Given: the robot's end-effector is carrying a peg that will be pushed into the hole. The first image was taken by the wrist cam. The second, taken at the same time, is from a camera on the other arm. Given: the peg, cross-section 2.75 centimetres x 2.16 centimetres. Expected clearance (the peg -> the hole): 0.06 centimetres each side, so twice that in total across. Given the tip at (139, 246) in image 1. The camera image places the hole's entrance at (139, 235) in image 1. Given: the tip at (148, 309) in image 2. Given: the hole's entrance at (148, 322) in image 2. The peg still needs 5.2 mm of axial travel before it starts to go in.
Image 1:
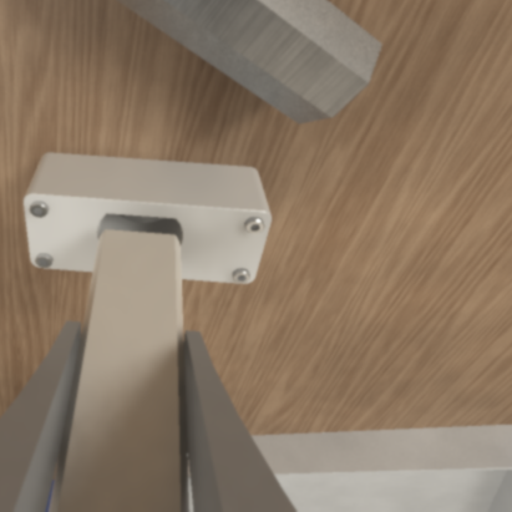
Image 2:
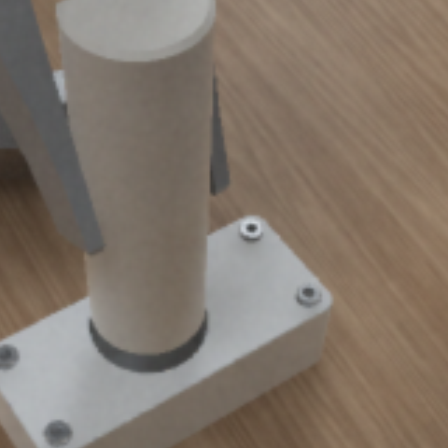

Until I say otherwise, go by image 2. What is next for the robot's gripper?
It's lined up and straight, so guide it straight in.
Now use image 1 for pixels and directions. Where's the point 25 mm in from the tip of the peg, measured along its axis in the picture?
(134, 312)
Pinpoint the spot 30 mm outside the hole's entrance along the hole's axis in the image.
(134, 311)
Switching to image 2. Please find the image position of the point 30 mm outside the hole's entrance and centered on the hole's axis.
(145, 244)
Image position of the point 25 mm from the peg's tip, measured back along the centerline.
(145, 243)
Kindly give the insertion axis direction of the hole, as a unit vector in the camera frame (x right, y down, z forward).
[-0.04, 0.54, 0.84]
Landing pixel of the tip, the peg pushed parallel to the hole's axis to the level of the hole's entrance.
(148, 321)
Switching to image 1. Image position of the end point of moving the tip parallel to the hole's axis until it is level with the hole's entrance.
(139, 235)
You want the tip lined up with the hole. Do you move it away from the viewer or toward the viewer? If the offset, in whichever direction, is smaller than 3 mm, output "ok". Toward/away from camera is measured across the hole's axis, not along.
ok
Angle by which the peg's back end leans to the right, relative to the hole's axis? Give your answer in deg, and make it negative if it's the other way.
0
